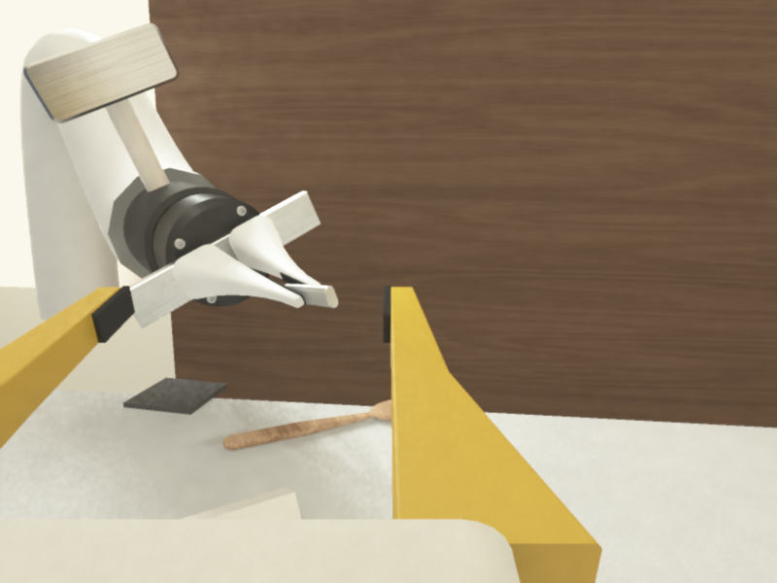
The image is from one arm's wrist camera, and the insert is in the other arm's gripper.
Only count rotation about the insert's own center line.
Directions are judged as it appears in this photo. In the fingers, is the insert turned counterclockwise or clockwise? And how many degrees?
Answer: 9° clockwise
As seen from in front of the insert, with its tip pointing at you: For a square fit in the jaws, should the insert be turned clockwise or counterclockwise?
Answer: Counterclockwise
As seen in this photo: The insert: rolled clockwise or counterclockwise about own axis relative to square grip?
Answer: Clockwise
